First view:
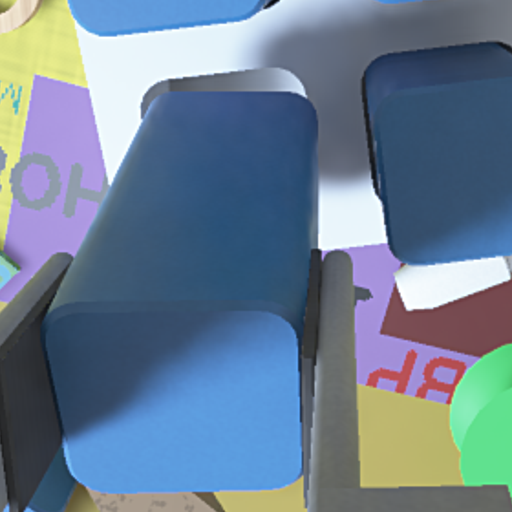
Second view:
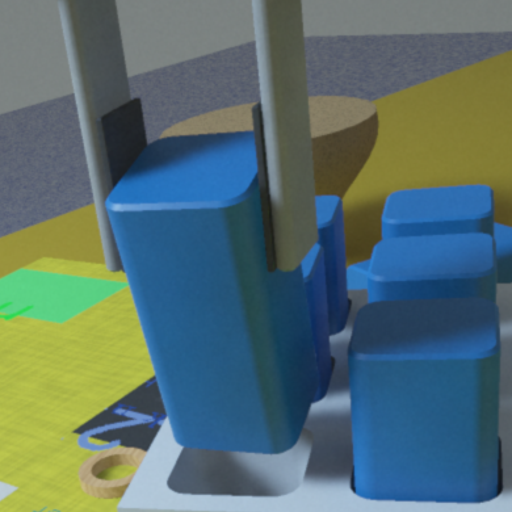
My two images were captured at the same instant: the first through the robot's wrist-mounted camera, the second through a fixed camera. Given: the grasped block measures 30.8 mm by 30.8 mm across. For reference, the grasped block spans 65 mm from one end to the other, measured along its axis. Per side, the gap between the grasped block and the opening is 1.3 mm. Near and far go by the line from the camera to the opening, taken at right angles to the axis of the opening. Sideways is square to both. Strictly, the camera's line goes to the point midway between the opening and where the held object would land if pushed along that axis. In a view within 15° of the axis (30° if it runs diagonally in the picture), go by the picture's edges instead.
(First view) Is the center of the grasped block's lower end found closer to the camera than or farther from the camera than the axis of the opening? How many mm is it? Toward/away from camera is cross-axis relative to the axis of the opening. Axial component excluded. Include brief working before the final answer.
The first view: leading end at (236, 165), opening at (231, 154)
The second view: leading end at (247, 410), opening at (241, 458)
Let g be the gap along the axis, d the offset away from the first view's camera, and s the offset to the right in the first view
s ≈ 1.9 mm
In the first view it looks 1.5 mm out along the axis: 0.28 g + 0.96 d - 0.02 s = 1.5
In the second view it looks 11.4 mm out along the axis: 0.86 g - 0.34 d - 0.38 s = 11.4
Solving: g = 13.2 mm, d = -2.2 mm
=> Closer, 2.2 mm

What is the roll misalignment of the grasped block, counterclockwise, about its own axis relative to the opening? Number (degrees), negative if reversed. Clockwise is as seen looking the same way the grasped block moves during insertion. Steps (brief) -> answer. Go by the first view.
Across its leading end, its midline runs from (159, 165) to (313, 165)
Matched to the opening, that would run from (160, 173) to (313, 156)
So it's rolled about 7° clockwise
=> -7

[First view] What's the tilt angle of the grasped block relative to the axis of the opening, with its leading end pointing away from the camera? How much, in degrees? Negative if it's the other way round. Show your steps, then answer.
If it were straight, the grasped block would be seen about 17° from end-on
It's seen about 28° from end-on
Its rear end leans 28 - 17 = 11° farther from the camera, so its leading end points closer to the camera
=> -11

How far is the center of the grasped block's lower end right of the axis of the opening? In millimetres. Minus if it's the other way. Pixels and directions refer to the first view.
1.9

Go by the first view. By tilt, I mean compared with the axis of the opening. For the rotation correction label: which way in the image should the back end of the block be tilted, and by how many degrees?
Left, 5°

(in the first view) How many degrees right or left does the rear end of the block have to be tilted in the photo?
5° left.

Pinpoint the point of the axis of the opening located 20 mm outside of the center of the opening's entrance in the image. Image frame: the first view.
(217, 181)

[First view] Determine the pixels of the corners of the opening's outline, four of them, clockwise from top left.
(134, 82), (301, 63), (323, 221), (164, 240)

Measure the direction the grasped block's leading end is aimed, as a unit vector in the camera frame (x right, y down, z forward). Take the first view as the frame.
[-0.05, -0.47, 0.88]

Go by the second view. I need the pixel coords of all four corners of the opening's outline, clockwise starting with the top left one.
(193, 425), (317, 426), (297, 498), (160, 493)

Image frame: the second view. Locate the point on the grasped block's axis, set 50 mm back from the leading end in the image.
(207, 230)

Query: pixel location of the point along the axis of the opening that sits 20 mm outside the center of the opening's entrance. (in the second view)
(232, 387)

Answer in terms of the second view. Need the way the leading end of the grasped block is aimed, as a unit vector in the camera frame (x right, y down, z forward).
[0.24, 0.74, 0.63]

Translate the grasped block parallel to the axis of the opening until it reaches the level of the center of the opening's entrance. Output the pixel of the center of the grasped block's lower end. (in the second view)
(253, 457)

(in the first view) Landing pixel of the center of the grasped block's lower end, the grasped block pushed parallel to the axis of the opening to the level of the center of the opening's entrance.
(244, 148)
